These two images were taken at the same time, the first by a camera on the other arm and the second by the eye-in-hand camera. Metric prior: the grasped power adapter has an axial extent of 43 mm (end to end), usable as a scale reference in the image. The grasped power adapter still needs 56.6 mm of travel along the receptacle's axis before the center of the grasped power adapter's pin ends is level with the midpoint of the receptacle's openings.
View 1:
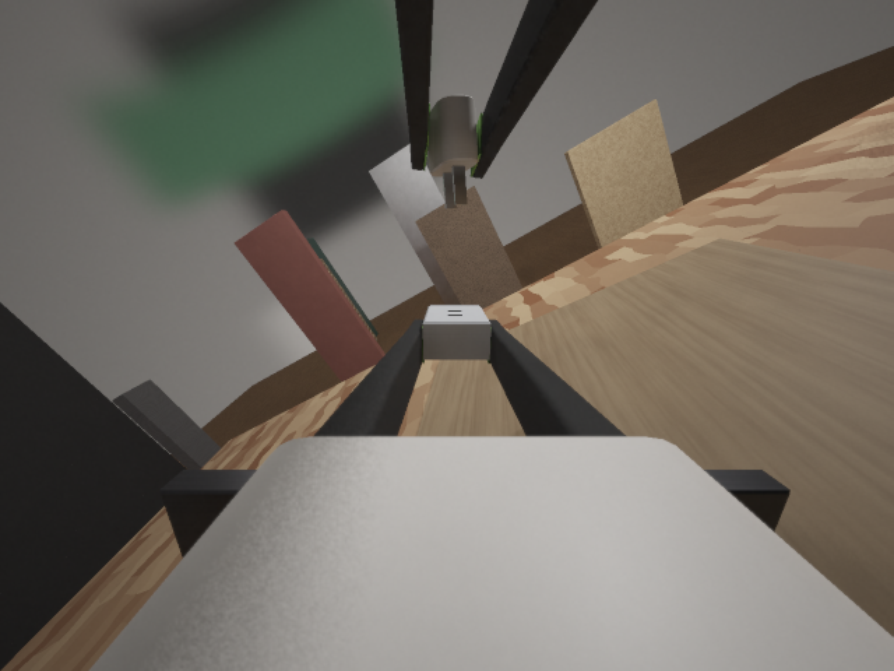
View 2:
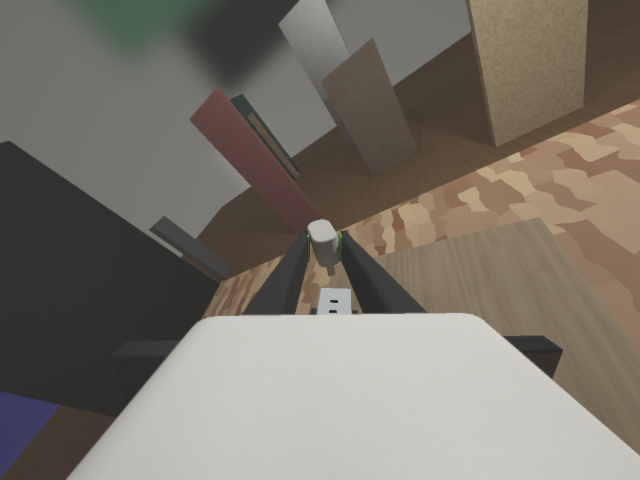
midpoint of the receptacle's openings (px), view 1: [454, 312]
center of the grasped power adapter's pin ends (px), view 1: [456, 207]
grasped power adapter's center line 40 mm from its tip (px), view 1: [449, 118]
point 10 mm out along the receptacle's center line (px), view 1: [455, 295]
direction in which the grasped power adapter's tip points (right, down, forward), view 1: [0.09, 0.96, 0.27]
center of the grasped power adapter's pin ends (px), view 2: [329, 270]
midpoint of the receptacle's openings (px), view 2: [333, 306]
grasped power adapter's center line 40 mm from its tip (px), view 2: [321, 233]
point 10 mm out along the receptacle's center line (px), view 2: [333, 300]
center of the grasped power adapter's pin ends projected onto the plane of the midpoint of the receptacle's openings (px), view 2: [333, 310]
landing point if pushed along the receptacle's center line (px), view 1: [455, 314]
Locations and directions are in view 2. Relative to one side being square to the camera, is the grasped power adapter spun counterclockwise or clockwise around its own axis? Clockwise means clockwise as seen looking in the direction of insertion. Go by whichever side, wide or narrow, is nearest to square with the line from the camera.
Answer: counterclockwise
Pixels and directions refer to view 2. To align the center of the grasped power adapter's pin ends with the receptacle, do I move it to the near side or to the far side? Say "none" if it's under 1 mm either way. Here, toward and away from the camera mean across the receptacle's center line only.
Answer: far side
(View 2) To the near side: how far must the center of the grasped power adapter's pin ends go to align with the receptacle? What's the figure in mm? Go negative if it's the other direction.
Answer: -4.8
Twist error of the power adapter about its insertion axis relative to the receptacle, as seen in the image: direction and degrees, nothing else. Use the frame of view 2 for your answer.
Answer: counterclockwise 22°
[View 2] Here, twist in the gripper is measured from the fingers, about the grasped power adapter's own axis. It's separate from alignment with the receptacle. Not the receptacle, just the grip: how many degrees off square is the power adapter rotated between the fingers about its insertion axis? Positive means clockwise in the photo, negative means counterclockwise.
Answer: -14°
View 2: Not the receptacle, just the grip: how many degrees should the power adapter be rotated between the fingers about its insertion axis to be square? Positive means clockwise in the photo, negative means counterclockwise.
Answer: 14°
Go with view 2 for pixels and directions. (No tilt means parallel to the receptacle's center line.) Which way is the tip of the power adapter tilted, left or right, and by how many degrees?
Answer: Right, 5 degrees
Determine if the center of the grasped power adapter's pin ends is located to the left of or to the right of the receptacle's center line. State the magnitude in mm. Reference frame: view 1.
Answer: right, 0.2 mm
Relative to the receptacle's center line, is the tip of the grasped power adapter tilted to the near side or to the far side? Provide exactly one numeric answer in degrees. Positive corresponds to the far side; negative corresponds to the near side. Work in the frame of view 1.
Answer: 0
